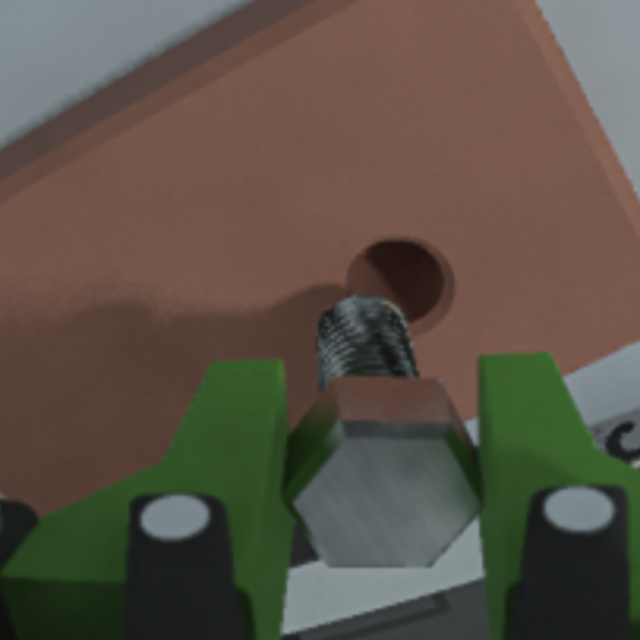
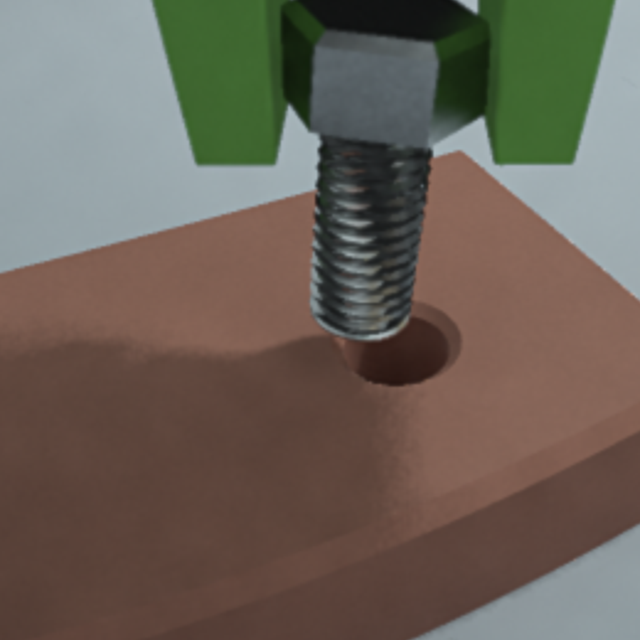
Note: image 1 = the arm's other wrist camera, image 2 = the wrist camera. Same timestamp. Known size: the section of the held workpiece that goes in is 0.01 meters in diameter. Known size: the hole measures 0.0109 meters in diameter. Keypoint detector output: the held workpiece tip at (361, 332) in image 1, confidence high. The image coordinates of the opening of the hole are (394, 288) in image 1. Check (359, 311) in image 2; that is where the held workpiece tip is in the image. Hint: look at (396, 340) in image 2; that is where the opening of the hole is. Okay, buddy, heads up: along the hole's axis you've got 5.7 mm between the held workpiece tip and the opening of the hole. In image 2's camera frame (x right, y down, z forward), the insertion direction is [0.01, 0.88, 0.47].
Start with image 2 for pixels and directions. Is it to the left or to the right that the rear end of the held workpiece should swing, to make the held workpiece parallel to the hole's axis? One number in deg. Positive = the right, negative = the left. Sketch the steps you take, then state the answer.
Tip at (359, 311)
30 mm back along its center line: (389, 12)
If it were straight, that would be at (352, 16)
The difference has a component of 36.3 px to the right
At about 12.62 px/mm, that's 36.3 / 12.62 = 2.9 mm
Its rear end leans asin(2.9 / 30) = 6° that way, so its tip points to the left
Final answer: -6
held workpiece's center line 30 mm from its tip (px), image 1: (387, 502)
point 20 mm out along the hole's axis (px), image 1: (395, 390)
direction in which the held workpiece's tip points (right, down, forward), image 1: [-0.07, -0.33, 0.94]
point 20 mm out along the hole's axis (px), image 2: (397, 172)
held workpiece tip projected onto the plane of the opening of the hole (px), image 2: (360, 354)
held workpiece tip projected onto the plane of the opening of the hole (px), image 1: (362, 306)
